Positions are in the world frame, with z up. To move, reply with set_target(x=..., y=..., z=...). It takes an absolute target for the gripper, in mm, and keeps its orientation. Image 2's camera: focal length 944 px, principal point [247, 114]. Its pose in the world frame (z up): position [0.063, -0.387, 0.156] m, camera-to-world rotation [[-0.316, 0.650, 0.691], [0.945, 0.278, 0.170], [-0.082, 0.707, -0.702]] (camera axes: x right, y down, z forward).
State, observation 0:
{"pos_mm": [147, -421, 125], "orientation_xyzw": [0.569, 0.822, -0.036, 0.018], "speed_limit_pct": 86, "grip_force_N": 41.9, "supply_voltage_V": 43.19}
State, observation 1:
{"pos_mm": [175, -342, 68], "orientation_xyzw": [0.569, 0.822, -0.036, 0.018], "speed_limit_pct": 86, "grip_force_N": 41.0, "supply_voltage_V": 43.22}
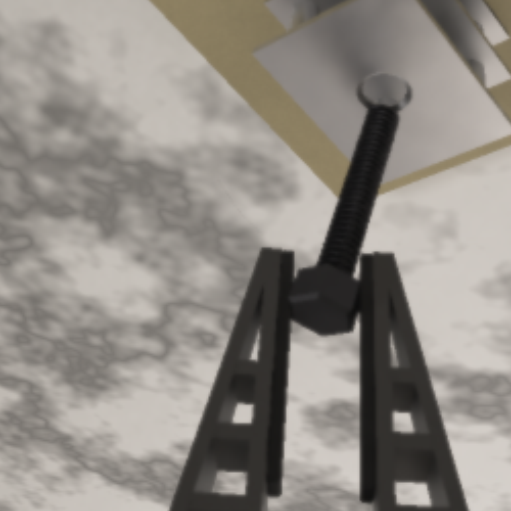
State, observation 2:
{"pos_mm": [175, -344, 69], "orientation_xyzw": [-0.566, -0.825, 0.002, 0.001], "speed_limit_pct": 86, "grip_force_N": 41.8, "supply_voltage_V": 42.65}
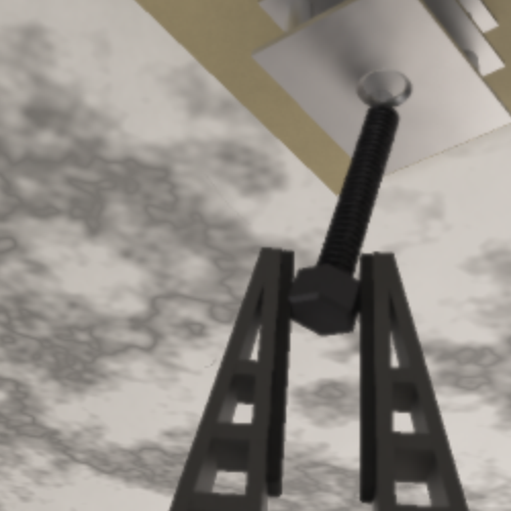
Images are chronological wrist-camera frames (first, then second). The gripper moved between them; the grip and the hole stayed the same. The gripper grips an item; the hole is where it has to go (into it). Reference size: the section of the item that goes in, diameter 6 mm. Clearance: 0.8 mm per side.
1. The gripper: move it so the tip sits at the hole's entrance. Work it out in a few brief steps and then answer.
Now at [175, -344, 69]
Move by [-4, -2, -2]
x: 175 - 4 = 171
y: -344 - 2 = -346
z: 69 - 2 = 67
Answer: set_target(x=171, y=-346, z=67)
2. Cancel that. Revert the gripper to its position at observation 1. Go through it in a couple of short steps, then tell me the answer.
Now at [175, -344, 69]
Move by [0, 2, -1]
x: 175 + 0 = 175
y: -344 + 2 = -342
z: 69 - 1 = 68
Answer: set_target(x=175, y=-342, z=68)
